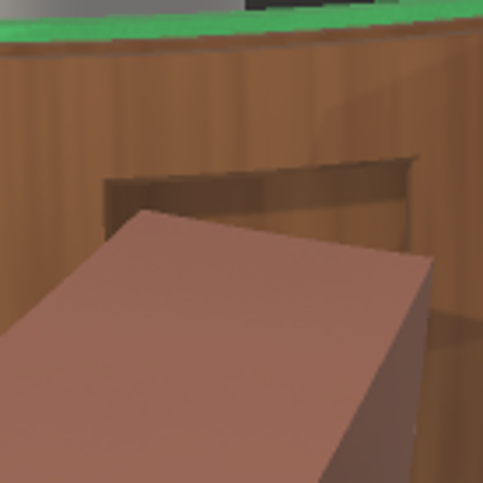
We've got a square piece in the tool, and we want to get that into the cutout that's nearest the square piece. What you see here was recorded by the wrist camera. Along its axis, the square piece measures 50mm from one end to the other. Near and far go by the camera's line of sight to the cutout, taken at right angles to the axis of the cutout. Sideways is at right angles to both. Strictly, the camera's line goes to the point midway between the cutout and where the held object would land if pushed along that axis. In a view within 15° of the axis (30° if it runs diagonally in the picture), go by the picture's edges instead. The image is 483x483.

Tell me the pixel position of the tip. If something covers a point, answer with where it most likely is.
[278, 357]
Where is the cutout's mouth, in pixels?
[267, 318]
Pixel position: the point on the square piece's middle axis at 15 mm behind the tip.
[226, 432]
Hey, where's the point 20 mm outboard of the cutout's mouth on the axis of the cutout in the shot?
[304, 383]
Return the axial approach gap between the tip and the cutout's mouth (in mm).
15.5
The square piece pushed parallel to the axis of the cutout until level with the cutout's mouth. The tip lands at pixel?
[251, 308]
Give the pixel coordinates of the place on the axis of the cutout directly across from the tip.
[295, 367]
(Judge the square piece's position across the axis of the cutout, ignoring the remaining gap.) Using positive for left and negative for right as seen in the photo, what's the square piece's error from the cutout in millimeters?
+1.1 mm
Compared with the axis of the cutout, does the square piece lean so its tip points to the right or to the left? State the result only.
Right
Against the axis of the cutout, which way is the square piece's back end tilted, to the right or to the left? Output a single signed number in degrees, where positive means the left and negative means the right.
+31
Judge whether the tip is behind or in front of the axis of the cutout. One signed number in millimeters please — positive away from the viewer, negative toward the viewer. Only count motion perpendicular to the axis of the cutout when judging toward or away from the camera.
-2.1
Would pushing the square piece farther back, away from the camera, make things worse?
No
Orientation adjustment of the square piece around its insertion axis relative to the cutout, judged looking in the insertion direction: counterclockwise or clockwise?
counterclockwise
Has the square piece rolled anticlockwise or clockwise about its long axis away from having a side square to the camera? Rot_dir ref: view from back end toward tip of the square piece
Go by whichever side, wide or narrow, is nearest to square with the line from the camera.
Anticlockwise
